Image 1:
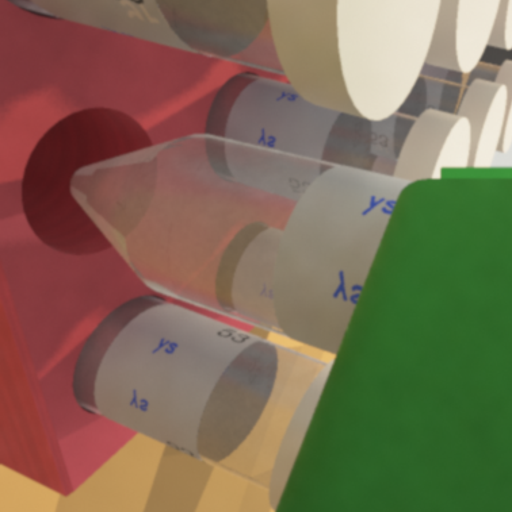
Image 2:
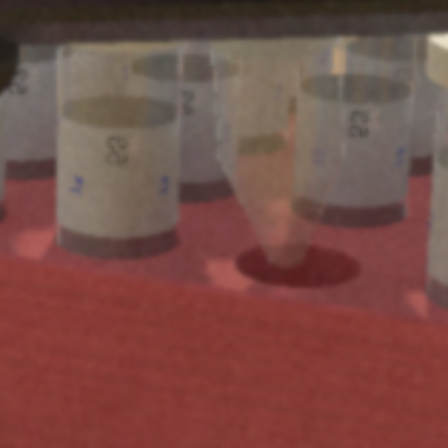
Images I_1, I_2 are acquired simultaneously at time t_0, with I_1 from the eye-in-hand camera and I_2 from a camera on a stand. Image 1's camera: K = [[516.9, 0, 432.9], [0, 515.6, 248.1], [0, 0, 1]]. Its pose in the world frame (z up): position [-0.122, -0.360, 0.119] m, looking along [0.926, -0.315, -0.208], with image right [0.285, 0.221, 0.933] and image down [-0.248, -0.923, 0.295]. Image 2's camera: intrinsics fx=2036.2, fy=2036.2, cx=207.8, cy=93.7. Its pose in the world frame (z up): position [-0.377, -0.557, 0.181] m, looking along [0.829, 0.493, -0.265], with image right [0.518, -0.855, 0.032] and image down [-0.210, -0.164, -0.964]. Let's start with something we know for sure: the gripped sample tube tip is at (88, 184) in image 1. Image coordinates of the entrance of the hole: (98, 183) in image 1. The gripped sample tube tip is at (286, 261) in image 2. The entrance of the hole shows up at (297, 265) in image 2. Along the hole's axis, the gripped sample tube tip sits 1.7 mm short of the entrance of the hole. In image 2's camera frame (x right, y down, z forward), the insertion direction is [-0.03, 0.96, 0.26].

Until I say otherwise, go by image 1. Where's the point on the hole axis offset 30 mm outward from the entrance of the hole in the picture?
(260, 237)
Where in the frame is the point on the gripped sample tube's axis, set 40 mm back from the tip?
(313, 250)
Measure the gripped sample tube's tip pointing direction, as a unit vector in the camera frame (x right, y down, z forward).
[-0.93, -0.25, 0.29]
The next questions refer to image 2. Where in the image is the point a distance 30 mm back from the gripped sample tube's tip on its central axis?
(279, 106)
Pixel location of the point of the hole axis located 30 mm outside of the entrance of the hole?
(305, 111)
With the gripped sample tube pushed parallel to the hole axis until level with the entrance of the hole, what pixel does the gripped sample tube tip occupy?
(286, 269)
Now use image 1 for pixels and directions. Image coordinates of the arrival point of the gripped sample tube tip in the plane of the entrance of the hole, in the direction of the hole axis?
(80, 181)
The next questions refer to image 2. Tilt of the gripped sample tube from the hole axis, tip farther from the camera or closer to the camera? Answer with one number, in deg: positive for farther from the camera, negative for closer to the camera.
1
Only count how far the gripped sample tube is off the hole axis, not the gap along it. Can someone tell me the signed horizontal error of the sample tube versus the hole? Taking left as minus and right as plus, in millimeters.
-2 mm
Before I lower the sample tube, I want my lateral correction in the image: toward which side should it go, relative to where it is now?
The right.
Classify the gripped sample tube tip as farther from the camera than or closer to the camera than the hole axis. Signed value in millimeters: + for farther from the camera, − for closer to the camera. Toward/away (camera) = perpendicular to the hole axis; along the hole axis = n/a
-3
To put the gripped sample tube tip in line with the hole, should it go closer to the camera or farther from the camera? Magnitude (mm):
Farther, 3 mm
